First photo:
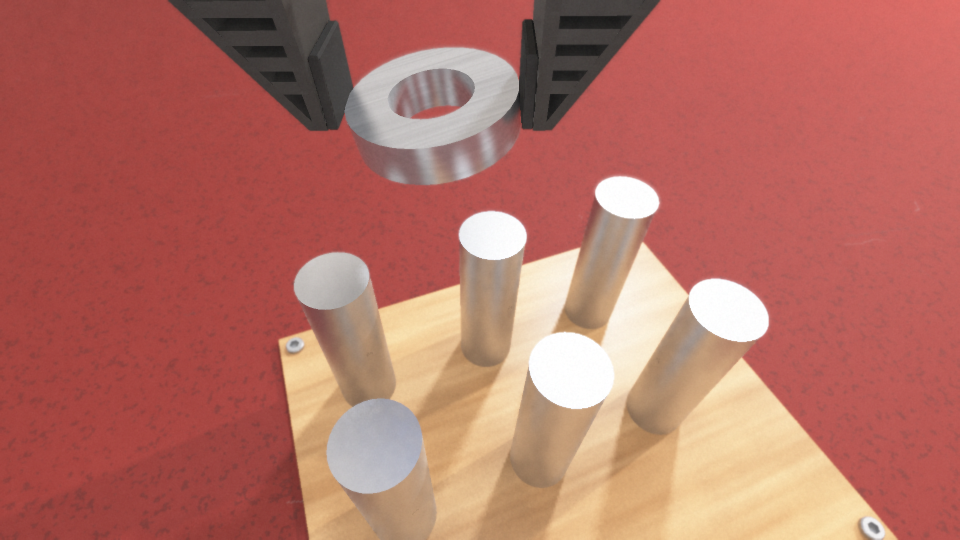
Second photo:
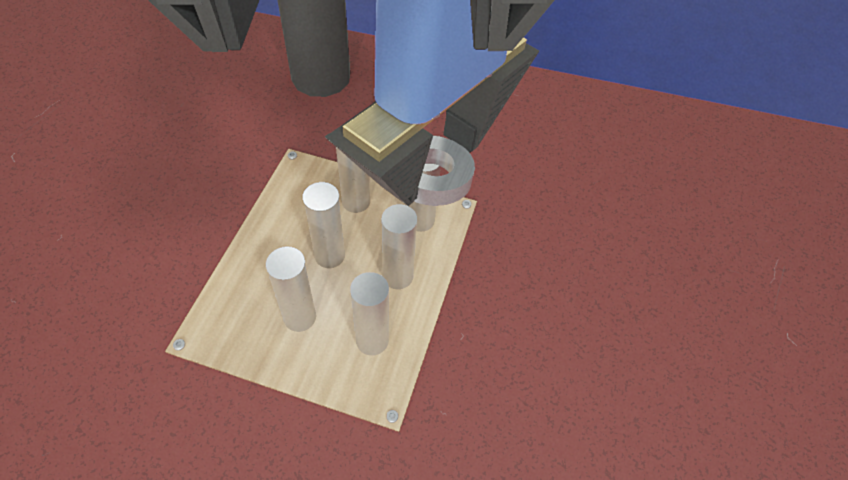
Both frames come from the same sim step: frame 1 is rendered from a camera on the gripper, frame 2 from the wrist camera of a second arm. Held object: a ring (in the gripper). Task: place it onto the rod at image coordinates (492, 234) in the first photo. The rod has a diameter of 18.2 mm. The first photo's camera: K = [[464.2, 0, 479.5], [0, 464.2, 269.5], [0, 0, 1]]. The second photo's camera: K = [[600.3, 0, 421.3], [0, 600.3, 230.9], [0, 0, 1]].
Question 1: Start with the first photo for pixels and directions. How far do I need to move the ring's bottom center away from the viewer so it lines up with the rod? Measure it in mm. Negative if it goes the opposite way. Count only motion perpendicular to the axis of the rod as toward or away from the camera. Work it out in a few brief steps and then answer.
The first photo: bottom at (439, 129), rod at (492, 234)
The second photo: bottom at (431, 177), rod at (399, 218)
Let g be the gap along the axis, d the offset away from the first photo's camera, and s the offset to the right in the first photo
s ≈ -13.6 mm
In the first photo it looks 24.0 mm out along the axis: 0.7 g + 0.71 d + 0.05 s = 24.0
In the second photo it looks 20.3 mm out along the axis: 0.58 g - 0.51 d - 0.63 s = 20.3
Solving: g = 27.2 mm, d = 7.9 mm
Final answer: -7.9
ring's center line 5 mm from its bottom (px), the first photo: (435, 111)
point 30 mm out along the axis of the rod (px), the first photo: (498, 140)
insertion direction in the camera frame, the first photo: [-0.02, 0.64, 0.77]
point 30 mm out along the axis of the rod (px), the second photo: (400, 181)
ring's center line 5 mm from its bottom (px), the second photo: (432, 169)
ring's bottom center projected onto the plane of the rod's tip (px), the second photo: (428, 210)
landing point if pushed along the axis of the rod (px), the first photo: (443, 213)
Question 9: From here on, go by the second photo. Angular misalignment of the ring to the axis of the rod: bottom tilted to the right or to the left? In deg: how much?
3° left
